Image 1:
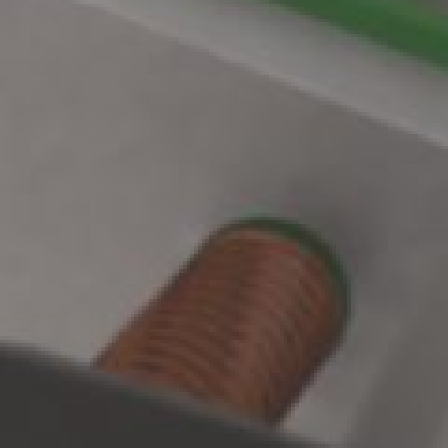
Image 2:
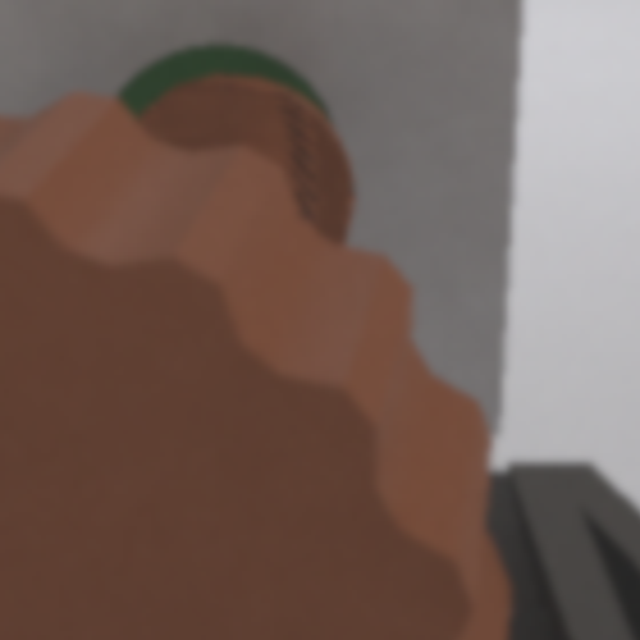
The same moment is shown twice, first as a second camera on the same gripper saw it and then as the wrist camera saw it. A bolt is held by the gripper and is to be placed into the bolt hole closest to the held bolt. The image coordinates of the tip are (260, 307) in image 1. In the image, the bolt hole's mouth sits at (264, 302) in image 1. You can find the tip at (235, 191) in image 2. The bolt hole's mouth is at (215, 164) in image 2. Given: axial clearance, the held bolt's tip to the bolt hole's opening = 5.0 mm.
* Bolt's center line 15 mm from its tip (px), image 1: (201, 378)
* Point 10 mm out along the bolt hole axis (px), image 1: (235, 330)
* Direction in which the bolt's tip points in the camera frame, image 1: [0.49, -0.50, 0.71]
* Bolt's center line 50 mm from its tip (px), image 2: (71, 471)
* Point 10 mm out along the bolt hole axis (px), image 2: (220, 205)
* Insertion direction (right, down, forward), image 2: [0.10, -0.34, 0.93]
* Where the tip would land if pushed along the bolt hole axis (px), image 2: (233, 171)
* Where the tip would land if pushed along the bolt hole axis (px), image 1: (274, 293)
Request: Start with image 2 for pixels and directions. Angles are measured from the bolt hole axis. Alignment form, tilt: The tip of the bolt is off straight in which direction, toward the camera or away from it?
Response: The tip is off straight by 2° away from the camera.
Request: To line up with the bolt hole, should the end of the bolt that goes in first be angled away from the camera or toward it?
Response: toward
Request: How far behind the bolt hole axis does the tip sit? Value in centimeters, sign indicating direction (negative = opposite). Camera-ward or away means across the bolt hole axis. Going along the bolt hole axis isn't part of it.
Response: 0.1
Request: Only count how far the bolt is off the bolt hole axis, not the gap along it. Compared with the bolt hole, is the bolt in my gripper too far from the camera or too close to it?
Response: It's too far from the camera.
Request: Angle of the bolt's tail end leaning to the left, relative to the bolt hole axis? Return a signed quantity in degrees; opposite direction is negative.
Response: 10
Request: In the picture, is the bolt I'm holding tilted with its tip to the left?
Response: No
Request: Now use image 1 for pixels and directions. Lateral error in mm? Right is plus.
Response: 1 mm
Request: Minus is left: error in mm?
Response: 1 mm
